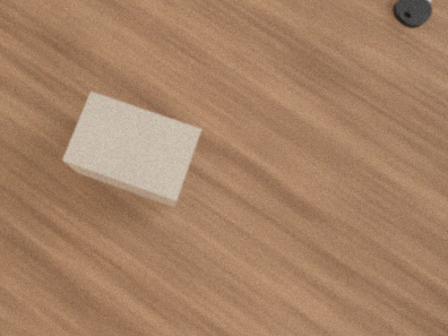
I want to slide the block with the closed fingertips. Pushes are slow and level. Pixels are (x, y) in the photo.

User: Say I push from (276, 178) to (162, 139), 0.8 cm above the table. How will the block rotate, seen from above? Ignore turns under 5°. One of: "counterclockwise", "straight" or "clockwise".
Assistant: counterclockwise
